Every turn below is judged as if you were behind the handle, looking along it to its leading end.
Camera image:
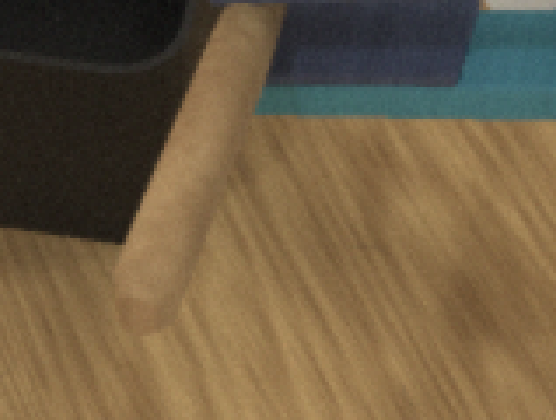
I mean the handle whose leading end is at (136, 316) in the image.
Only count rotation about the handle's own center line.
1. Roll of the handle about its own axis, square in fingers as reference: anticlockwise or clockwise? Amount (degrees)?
Anticlockwise, 18°

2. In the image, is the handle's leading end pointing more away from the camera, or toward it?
Toward
